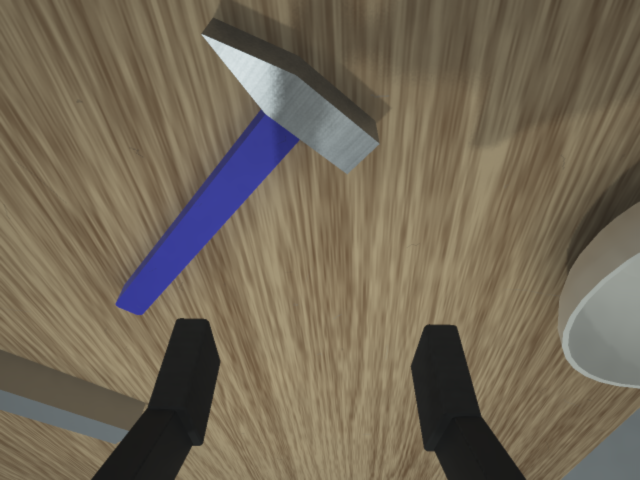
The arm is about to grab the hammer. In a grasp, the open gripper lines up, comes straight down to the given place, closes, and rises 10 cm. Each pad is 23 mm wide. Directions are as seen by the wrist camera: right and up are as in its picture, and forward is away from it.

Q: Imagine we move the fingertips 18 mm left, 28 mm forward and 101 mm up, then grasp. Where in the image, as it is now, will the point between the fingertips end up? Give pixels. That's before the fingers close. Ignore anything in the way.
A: (272, 71)

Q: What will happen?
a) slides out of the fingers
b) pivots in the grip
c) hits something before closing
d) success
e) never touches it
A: d

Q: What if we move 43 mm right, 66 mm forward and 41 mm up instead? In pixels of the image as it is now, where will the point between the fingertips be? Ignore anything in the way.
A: (405, 227)

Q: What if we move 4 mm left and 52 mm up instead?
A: (303, 187)

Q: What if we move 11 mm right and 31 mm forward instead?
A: (343, 324)

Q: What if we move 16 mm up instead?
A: (316, 294)

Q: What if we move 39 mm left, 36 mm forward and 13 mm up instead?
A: (224, 291)

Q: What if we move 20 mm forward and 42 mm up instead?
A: (316, 218)

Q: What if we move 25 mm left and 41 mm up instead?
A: (239, 218)

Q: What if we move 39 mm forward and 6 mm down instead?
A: (317, 335)
